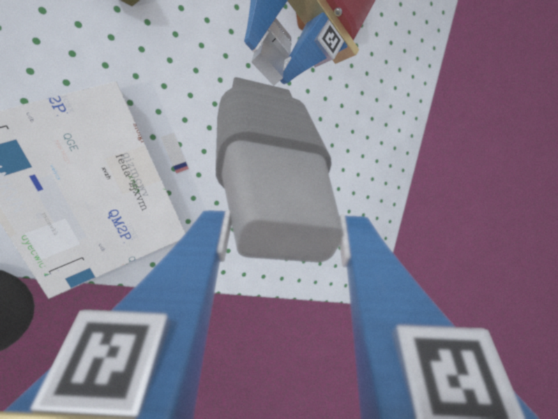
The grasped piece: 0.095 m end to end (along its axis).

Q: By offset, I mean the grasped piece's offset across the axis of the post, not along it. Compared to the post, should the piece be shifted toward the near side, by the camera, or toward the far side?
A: Toward the near side, 2 mm.
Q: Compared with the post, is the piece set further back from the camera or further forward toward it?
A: Further back
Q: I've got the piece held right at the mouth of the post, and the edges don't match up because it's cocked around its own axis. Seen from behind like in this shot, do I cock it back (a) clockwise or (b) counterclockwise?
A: a
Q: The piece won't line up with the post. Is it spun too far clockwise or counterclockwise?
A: It's spun 31° too far counterclockwise.
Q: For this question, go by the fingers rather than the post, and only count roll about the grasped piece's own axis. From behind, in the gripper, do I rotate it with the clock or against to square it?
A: against
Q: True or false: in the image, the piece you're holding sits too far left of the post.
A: True
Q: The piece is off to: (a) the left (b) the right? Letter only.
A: a
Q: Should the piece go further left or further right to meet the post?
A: right
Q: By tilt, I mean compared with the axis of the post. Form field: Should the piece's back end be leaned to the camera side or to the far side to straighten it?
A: The back end should be leaned 9° to the far side.
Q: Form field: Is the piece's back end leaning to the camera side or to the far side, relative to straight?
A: The back end leans 9° to the camera side.
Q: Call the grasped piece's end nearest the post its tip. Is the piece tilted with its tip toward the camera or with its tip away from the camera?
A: It's tilted 9° with its tip away from the camera.
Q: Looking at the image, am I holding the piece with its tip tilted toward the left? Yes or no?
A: Yes
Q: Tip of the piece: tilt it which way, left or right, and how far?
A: 9° to the right
